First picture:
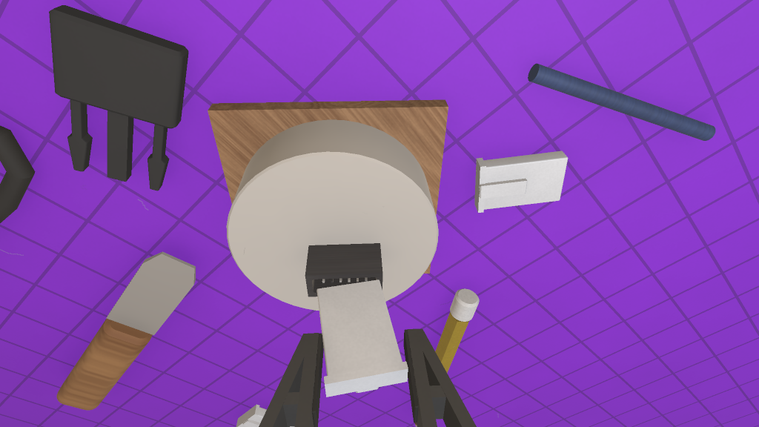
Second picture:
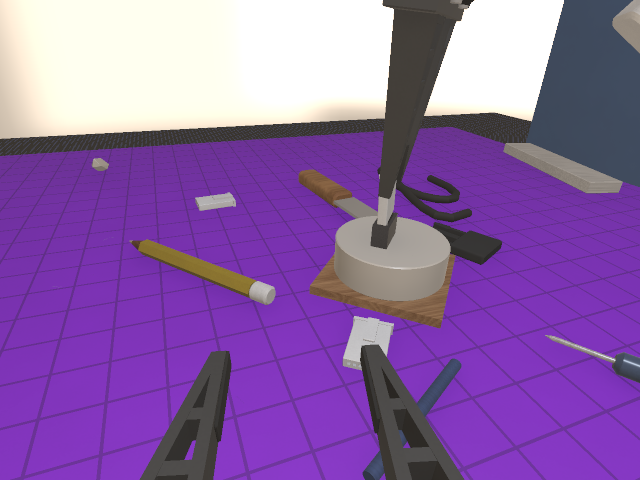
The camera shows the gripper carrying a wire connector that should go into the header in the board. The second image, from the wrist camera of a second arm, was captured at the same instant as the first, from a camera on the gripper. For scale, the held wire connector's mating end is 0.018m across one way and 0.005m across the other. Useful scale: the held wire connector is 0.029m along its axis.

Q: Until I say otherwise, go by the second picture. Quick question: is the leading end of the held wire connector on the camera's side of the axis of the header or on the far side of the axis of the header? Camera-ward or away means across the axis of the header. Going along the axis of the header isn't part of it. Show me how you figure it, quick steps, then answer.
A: The second picture: tip at [385, 216], header at [385, 218]
The first picture: tip at [348, 289], header at [344, 285]
Let g be the gap along the axis, d the offset away from the second picture's camera, and s the offset to the right in the second picture
s ≈ -0.1 mm
In the second picture it looks 1.2 mm out along the axis: 0.91 g + 0.41 d = 1.2
In the first picture it looks 1.1 mm across the axis (right is positive): -0.97 d - 0.24 s = 1.1
Solving: g = 1.8 mm, d = -1.1 mm
Final answer: Camera's side
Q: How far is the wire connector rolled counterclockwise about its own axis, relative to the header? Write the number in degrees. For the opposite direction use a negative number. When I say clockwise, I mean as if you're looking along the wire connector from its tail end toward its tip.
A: 0
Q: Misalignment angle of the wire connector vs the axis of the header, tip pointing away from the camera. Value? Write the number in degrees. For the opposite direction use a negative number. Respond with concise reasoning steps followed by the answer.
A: Tip at [385, 216]
10 mm back along its center line: [386, 200]
If it were straight, that would be at [387, 199]
The difference has a component of 1.0 px towards the camera
At about 0.68 px/mm, that's 1.0 / 0.68 = 1.5 mm
Its tail end leans asin(1.5 / 10) = 9° that way, so its tip points away from the camera
Final answer: +9
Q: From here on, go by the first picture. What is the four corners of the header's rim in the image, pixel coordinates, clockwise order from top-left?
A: [311, 279], [376, 277], [376, 290], [313, 292]
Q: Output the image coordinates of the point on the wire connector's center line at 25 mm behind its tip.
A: [364, 366]
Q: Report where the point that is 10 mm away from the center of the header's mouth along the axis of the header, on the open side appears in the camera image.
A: [344, 312]
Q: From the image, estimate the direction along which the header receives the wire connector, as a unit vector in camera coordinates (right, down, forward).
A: [-0.05, -0.61, 0.79]
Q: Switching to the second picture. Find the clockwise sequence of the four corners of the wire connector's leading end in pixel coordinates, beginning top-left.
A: [385, 207], [394, 209], [386, 226], [376, 224]
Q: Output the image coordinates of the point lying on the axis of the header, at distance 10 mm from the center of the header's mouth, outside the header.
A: [387, 202]
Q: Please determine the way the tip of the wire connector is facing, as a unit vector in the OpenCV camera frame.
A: [0.04, 0.82, 0.57]
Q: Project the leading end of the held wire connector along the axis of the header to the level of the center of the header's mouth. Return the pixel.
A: [385, 219]
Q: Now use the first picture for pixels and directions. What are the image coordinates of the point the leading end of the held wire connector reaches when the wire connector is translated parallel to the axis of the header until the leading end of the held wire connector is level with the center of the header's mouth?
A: [348, 284]
